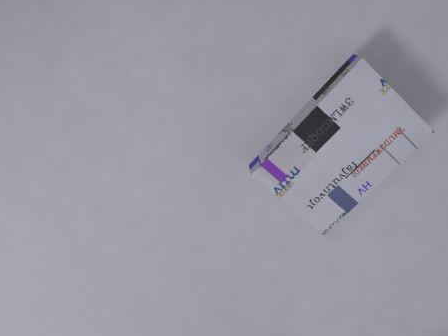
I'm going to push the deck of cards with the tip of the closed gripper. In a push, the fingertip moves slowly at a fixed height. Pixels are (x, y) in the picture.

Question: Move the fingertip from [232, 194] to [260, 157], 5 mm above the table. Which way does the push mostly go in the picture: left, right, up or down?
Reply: up

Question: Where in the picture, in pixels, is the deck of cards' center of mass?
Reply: [337, 149]

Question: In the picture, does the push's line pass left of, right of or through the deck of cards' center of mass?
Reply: Left of it

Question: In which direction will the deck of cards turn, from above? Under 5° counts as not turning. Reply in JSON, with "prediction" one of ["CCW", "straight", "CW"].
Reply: {"prediction": "CW"}
